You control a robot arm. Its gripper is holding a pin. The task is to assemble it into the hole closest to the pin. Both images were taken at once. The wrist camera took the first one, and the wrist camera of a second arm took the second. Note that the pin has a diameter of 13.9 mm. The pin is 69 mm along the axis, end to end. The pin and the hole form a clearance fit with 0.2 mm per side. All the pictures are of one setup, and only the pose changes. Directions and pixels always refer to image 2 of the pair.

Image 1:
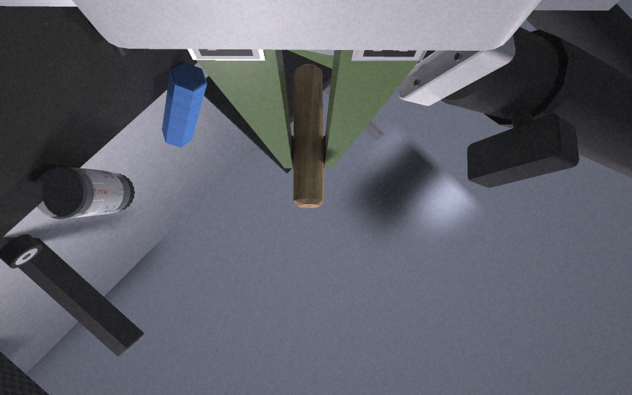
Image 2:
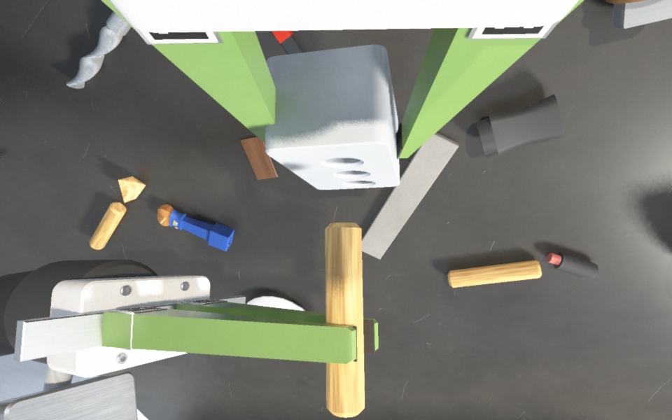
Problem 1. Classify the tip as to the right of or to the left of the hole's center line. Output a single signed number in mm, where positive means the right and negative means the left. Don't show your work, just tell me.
0.0
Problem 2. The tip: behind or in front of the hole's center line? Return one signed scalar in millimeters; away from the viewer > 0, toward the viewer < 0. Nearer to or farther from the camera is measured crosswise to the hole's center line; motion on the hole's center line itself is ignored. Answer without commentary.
0.0
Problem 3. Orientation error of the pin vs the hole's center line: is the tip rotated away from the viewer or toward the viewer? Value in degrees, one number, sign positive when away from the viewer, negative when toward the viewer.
0
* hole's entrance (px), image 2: (342, 163)

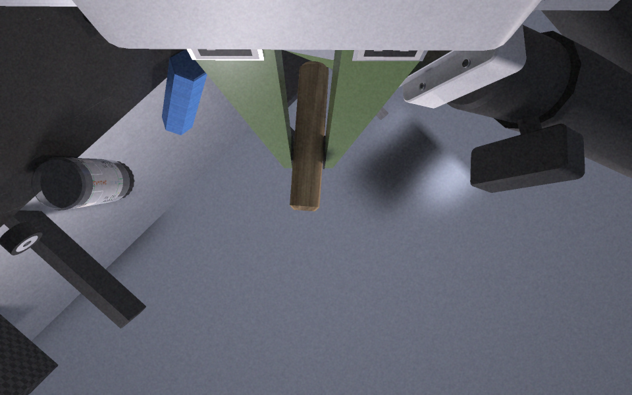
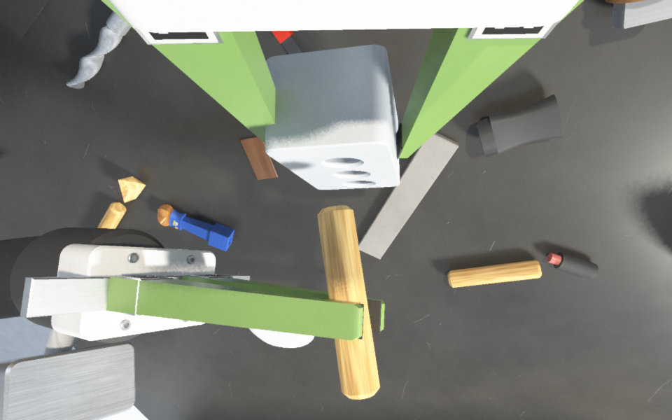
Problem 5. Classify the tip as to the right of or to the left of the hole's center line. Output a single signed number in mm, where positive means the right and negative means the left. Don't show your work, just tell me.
-3.2
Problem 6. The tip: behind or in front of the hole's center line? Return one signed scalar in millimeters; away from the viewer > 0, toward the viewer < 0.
-0.6
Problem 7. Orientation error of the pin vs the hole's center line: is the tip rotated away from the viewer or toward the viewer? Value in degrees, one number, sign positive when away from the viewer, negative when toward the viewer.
1
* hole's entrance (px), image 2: (342, 163)
